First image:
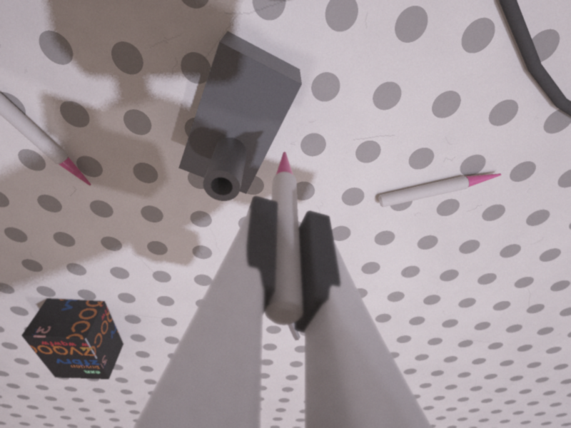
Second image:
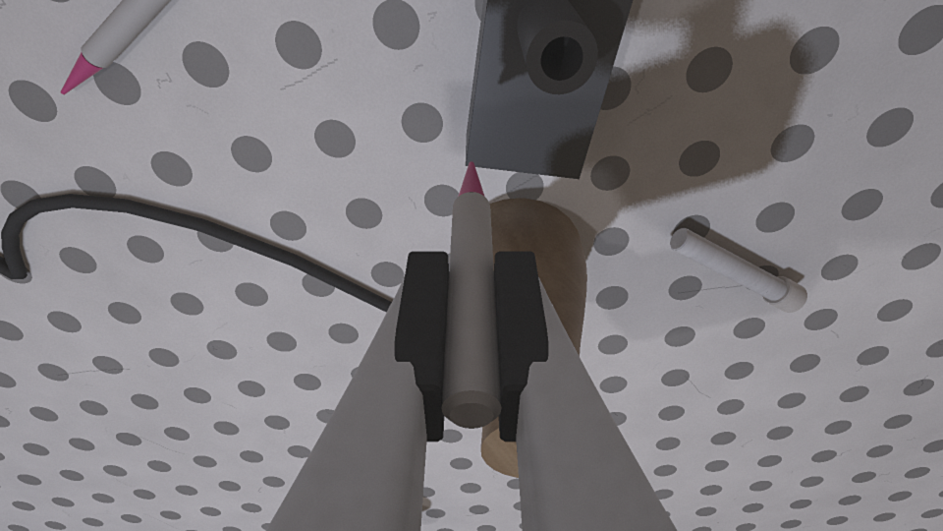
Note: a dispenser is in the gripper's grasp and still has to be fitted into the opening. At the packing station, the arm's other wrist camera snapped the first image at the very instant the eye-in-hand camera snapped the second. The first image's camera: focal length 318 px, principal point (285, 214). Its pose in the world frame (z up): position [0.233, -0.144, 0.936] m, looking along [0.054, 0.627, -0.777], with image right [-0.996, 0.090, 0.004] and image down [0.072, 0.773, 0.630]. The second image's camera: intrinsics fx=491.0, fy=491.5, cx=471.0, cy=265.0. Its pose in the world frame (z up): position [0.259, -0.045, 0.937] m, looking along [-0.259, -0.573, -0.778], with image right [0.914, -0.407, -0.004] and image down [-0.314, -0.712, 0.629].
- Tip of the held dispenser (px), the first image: (284, 153)
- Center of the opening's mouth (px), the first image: (221, 186)
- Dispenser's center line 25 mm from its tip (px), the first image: (284, 195)
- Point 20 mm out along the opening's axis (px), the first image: (212, 220)
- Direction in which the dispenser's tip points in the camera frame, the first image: [0.00, -0.63, 0.78]
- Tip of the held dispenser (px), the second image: (471, 164)
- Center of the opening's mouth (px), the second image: (561, 59)
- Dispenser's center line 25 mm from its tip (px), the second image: (471, 228)
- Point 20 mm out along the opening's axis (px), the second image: (578, 95)
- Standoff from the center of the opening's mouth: 1.8 mm
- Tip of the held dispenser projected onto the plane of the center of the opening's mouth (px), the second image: (471, 160)
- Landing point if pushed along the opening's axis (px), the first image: (284, 150)

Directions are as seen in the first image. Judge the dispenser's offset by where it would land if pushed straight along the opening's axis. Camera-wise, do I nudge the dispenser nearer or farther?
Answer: farther

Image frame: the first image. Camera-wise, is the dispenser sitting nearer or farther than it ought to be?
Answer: nearer

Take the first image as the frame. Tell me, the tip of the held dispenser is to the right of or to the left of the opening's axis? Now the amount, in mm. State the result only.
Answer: Right, 20.6 mm

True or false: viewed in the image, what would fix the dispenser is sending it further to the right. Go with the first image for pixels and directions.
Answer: False

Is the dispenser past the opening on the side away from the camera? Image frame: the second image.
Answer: Yes

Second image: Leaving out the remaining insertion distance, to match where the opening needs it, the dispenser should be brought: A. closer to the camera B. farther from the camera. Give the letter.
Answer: A
